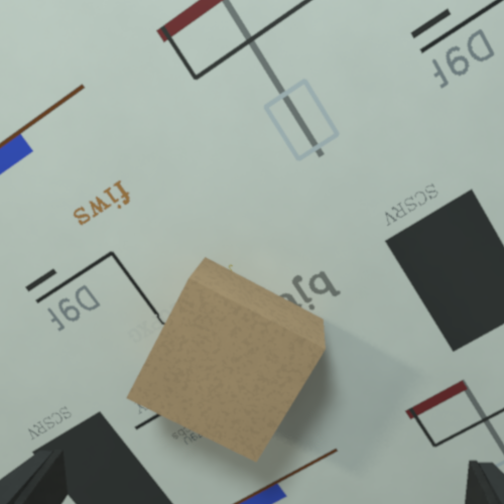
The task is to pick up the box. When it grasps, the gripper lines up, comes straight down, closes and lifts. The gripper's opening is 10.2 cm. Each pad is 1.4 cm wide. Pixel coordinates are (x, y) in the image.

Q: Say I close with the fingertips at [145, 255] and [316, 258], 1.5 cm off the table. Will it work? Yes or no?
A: No
